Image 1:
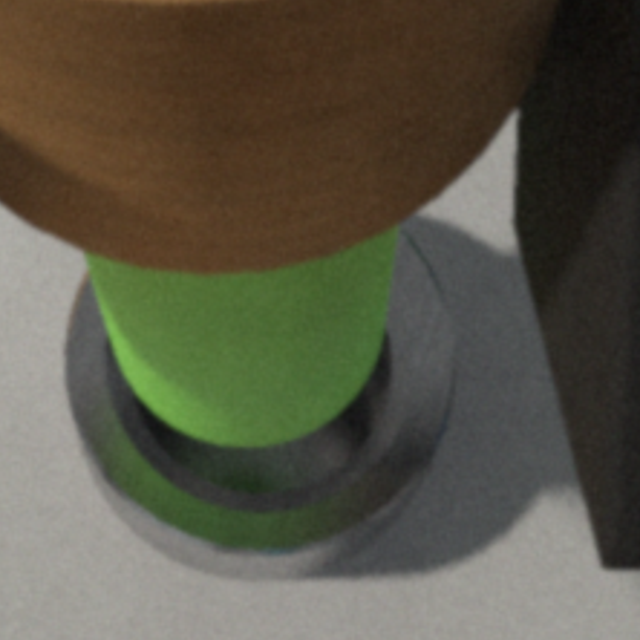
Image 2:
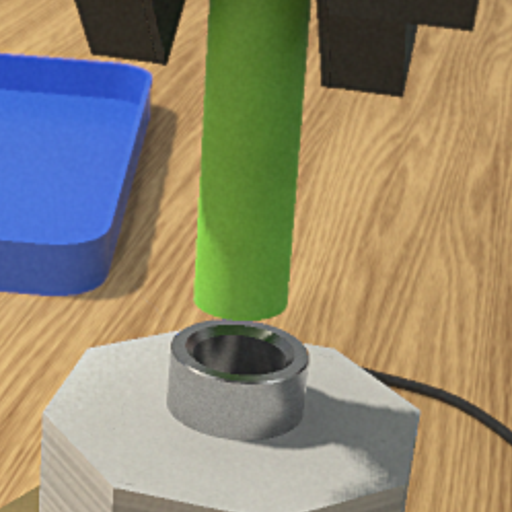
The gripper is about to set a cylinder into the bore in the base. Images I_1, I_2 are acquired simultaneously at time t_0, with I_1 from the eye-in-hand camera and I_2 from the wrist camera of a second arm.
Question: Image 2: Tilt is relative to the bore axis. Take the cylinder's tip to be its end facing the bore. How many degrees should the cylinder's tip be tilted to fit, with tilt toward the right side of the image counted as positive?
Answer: -2°

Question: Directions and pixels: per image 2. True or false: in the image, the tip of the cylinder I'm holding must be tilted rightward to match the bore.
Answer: False

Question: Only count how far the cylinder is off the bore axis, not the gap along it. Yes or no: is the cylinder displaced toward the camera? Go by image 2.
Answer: No

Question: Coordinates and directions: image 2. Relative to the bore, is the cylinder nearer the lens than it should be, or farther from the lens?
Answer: Farther

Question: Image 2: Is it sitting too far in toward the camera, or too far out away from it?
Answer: Too far out away from it

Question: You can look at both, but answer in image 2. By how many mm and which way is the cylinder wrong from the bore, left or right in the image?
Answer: 0.9 mm left
